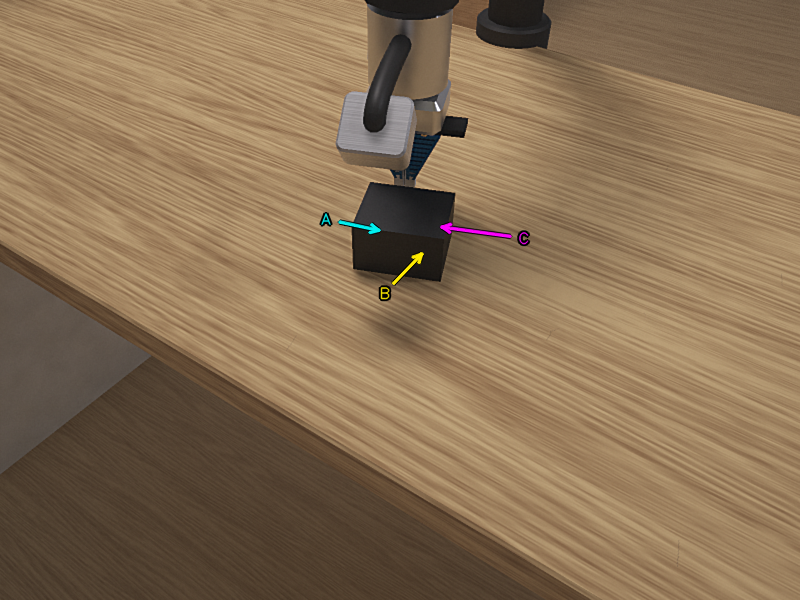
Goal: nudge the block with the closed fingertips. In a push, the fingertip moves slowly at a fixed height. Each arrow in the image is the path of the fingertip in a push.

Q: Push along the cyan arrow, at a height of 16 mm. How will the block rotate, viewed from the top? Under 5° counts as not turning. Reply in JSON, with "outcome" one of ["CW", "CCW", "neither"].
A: {"outcome": "neither"}
